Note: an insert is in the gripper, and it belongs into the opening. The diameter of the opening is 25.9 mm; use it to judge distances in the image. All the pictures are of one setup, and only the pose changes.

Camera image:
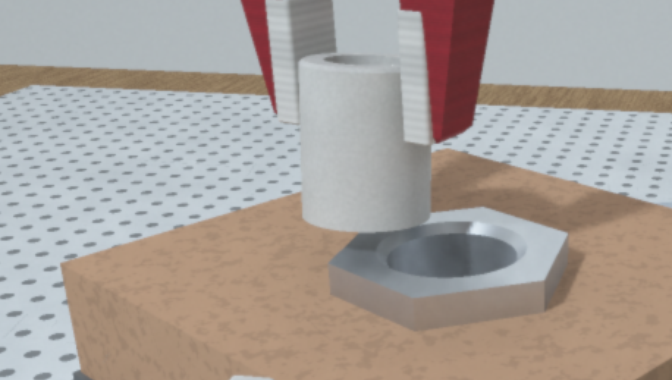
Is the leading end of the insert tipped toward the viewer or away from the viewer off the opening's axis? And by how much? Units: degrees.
5° toward

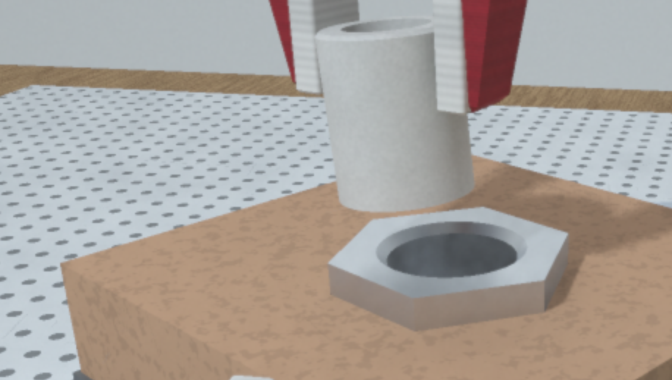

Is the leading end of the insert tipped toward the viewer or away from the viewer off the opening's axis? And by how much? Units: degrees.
3° toward

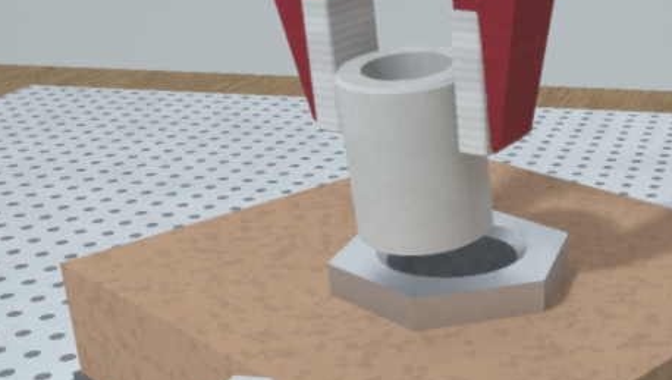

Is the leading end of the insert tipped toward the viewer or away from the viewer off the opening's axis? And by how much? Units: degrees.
5° away

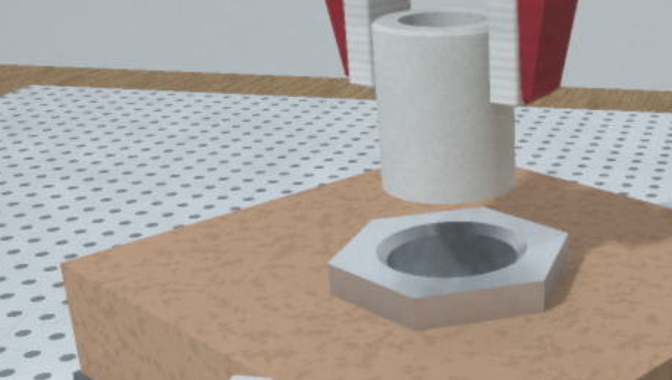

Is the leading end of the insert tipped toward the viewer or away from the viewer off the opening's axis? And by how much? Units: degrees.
0°

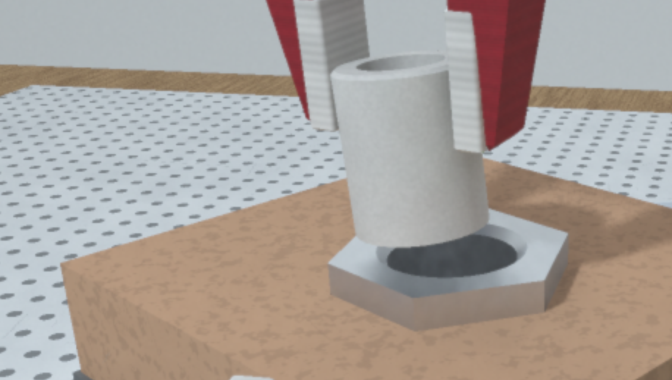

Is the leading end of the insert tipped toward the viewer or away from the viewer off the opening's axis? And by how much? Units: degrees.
3° toward

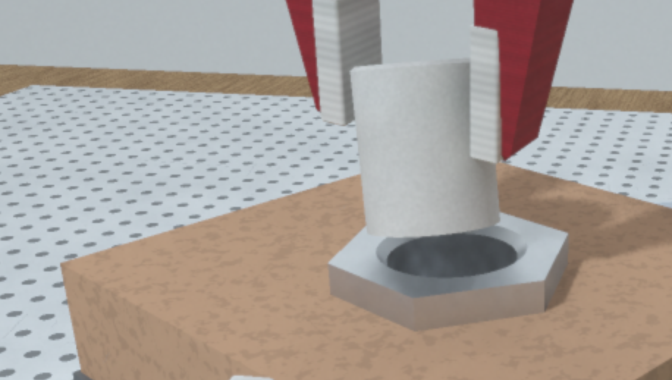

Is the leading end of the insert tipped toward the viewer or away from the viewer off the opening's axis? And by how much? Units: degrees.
13° toward

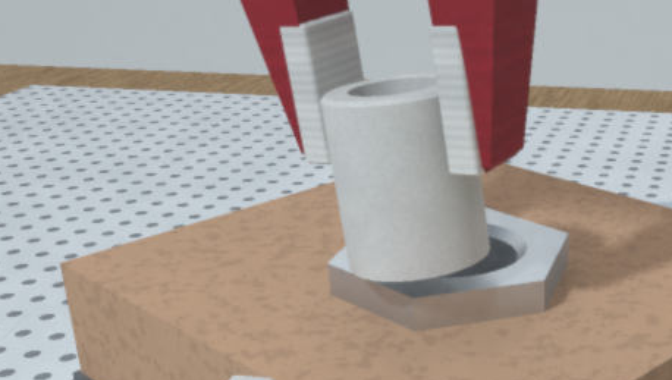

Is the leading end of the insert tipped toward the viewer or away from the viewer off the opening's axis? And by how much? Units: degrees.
4° toward

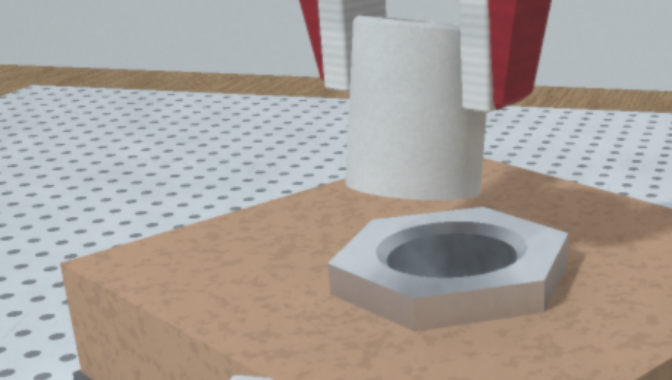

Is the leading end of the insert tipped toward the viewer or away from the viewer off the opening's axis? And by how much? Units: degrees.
9° toward
